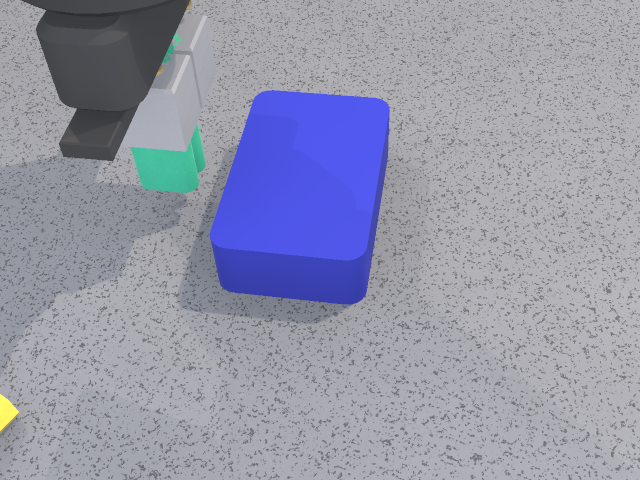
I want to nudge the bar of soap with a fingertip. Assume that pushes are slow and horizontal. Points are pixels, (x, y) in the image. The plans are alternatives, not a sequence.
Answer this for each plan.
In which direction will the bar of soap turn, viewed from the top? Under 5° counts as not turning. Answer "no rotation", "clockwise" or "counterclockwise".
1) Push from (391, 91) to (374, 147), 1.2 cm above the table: clockwise
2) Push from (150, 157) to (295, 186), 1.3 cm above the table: no rotation
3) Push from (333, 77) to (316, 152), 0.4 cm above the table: no rotation
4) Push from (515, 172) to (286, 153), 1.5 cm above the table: counterclockwise
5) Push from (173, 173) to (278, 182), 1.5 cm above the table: no rotation
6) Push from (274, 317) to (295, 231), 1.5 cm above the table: no rotation
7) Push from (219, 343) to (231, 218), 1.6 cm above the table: clockwise
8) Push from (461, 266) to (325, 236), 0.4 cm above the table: clockwise
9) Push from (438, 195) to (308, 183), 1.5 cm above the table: no rotation
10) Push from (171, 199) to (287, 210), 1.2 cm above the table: counterclockwise
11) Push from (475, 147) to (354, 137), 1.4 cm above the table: counterclockwise
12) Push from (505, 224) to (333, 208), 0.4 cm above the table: no rotation
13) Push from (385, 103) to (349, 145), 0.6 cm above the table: no rotation
